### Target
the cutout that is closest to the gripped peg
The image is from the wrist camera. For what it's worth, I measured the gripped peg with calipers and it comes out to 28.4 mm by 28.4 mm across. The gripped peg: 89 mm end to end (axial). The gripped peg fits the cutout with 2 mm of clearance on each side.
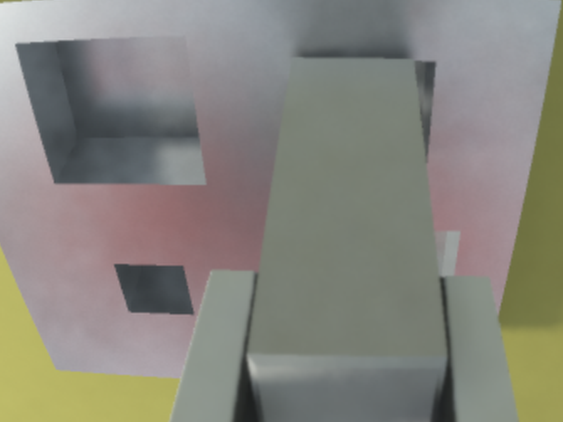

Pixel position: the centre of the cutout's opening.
[366, 116]
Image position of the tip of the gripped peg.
[352, 106]
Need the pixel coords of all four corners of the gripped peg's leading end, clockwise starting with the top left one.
[297, 59], [407, 60], [402, 150], [301, 148]
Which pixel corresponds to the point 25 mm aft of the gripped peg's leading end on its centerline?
[351, 167]
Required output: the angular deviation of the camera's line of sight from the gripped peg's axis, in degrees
32 deg
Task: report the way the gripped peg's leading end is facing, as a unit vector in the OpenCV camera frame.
[0.00, -0.66, 0.75]
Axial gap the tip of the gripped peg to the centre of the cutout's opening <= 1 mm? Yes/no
yes
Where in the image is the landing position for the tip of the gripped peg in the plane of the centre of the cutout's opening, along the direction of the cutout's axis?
[352, 105]
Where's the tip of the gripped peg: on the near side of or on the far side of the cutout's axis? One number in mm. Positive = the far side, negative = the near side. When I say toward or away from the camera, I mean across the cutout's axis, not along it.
-3.1
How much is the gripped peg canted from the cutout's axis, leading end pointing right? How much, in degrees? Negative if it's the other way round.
0
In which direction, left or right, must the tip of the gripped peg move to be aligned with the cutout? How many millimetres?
right, 3.5 mm
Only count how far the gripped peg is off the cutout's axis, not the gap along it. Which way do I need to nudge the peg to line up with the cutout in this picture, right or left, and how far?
Right, 3.5 mm
